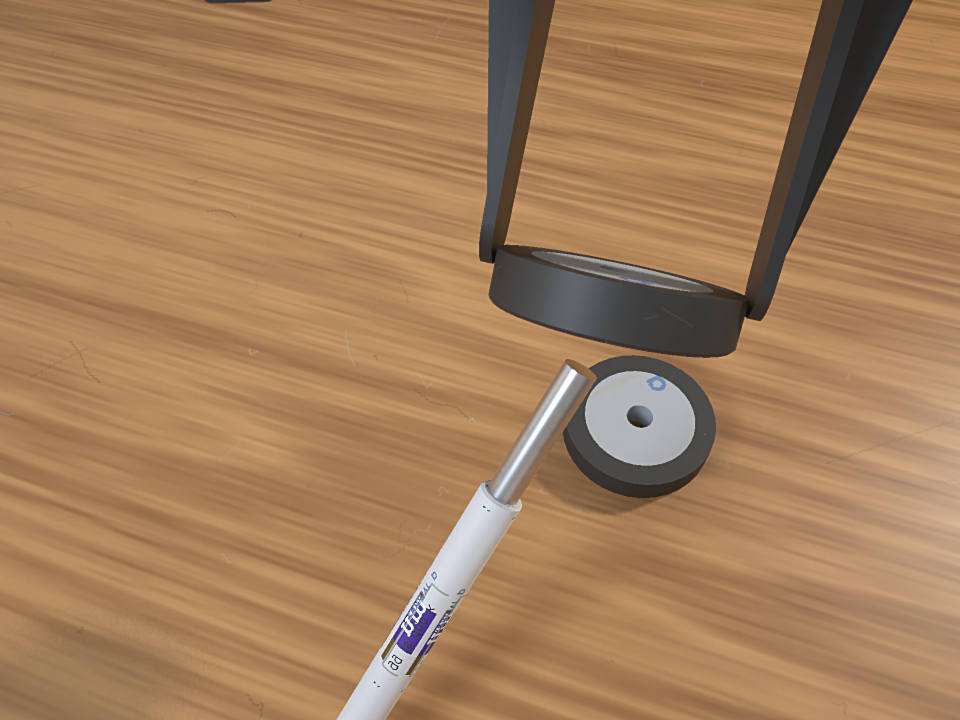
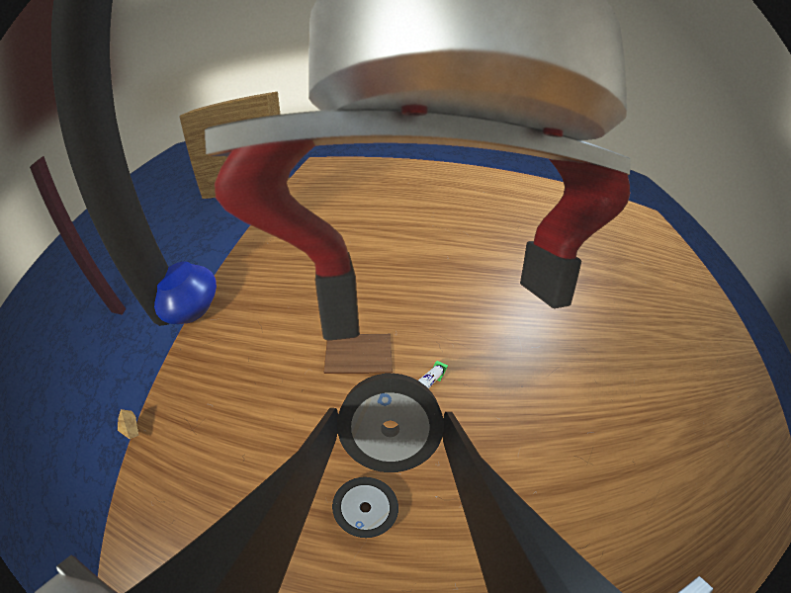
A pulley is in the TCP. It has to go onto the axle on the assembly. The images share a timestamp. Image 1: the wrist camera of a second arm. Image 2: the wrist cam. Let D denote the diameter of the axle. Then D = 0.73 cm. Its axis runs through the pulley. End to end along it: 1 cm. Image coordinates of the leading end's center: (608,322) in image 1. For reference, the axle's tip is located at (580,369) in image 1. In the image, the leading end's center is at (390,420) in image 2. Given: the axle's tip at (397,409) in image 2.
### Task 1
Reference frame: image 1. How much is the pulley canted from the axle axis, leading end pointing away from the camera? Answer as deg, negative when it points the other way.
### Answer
-2

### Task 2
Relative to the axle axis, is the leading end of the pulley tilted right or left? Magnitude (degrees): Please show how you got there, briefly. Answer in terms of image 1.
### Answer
Leading end at (608,322)
10 mm back along its center line: (620,272)
If it were straight, that would be at (635,279)
The difference has a component of 16.5 px left
At about 5.18 px/mm, that's 16.5 / 5.18 = 3.2 mm
Its back end leans asin(3.2 / 10) = 19° that way, so its leading end points right
Answer: Right, 19°

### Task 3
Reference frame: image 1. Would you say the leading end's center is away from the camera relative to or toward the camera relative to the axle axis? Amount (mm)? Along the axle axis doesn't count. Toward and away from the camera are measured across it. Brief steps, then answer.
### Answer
Image 1: leading end at (608,322), axle at (580,369)
Image 2: leading end at (390,420), axle at (397,409)
Let g be the gap along the axis, d the offset away from image 1's camera, and s the offset to the right in image 1
s ≈ -0.3 mm
In image 1 it looks 10.7 mm out along the axis: 0.96 g + 0.26 d = 10.7
In image 2 it looks 1.9 mm across the axis (down is positive): 0.63 d - 0.78 s = 1.9
Solving: g = 10.4 mm, d = 2.6 mm
Answer: Away, 2.6 mm

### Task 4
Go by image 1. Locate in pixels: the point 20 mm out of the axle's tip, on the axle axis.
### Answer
(635,283)

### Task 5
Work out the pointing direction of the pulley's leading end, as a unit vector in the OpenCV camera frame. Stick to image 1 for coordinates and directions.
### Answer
[-0.19, 0.95, 0.23]

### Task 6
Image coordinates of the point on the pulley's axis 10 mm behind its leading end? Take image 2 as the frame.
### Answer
(390,428)

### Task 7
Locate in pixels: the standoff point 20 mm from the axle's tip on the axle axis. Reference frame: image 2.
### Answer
(383,421)

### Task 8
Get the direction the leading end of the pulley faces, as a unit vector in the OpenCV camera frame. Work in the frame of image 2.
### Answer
[0.01, 0.01, 1.00]

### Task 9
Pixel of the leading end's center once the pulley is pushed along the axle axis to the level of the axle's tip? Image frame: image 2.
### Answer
(397,414)

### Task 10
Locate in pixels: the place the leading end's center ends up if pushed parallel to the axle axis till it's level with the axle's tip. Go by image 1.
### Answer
(581,365)
